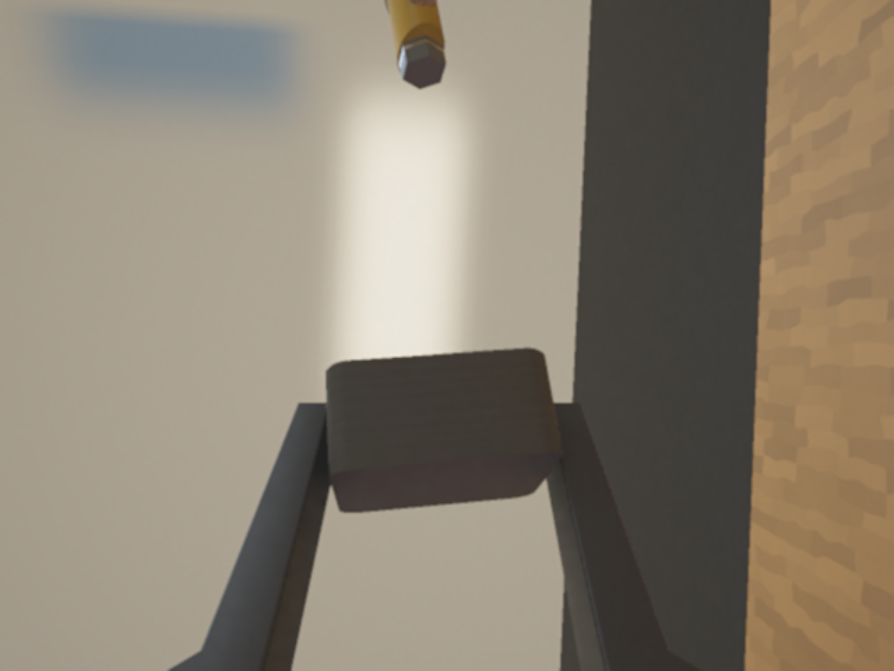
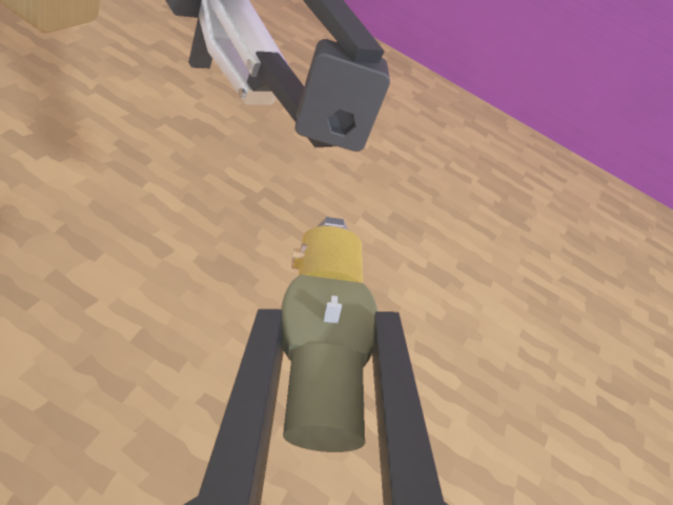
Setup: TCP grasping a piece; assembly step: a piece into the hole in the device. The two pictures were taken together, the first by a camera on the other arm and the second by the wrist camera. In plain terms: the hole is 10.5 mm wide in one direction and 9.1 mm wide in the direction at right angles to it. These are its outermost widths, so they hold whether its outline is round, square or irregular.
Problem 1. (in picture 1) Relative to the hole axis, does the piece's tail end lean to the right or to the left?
Left
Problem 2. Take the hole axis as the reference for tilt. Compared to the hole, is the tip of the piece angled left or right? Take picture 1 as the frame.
Right.
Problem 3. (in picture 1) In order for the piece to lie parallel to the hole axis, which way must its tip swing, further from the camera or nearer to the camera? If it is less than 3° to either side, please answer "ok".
ok
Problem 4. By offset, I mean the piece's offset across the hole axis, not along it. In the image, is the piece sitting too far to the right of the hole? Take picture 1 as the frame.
No
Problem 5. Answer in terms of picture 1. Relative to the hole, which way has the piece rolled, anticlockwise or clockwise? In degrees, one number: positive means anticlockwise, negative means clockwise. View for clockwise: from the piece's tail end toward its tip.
8.9
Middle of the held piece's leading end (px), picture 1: [424, 73]
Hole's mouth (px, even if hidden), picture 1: [469, 389]
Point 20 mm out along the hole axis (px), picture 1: [455, 284]
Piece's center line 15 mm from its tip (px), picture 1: [414, 19]
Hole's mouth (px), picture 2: [341, 123]
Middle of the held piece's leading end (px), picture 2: [332, 229]
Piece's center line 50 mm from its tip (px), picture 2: [326, 375]
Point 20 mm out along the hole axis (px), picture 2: [341, 149]
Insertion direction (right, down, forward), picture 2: [0.02, -0.64, 0.77]
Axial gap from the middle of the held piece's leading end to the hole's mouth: 67.5 mm
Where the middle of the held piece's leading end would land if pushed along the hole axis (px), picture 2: [336, 118]
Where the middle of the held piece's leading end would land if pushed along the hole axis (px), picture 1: [463, 384]
